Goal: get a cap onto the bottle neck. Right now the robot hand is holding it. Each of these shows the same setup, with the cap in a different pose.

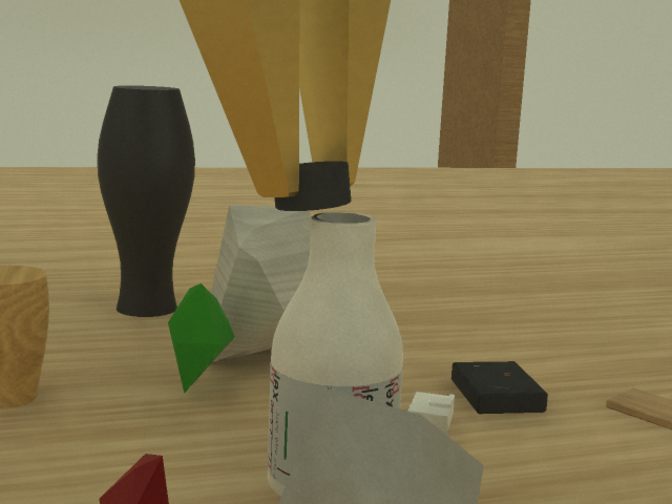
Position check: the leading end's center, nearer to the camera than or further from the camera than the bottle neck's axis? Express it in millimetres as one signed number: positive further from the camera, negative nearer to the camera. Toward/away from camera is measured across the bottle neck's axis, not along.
+1
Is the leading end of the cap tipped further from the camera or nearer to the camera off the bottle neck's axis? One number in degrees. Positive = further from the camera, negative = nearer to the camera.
-2
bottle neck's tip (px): (343, 217)

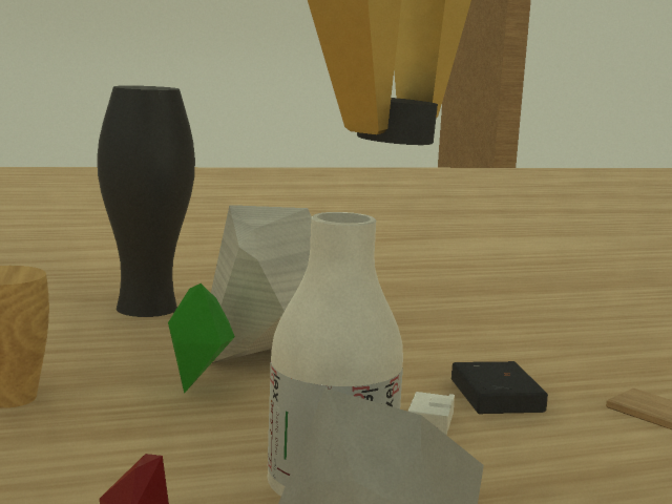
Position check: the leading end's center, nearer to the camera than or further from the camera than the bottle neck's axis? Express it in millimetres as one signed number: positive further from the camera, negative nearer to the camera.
+3
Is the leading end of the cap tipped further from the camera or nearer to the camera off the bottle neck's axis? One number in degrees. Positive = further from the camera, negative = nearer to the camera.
0
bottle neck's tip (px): (343, 217)

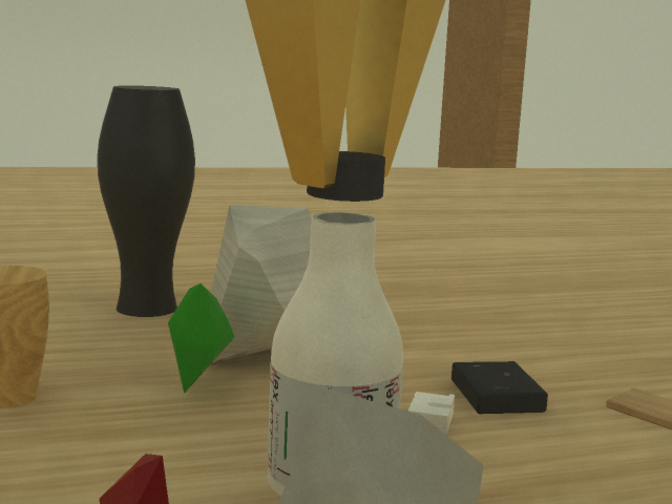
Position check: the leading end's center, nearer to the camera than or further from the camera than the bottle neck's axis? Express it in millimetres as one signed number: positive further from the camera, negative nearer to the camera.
0
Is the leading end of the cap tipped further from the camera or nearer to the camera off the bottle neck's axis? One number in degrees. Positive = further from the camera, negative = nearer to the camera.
0
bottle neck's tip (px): (343, 217)
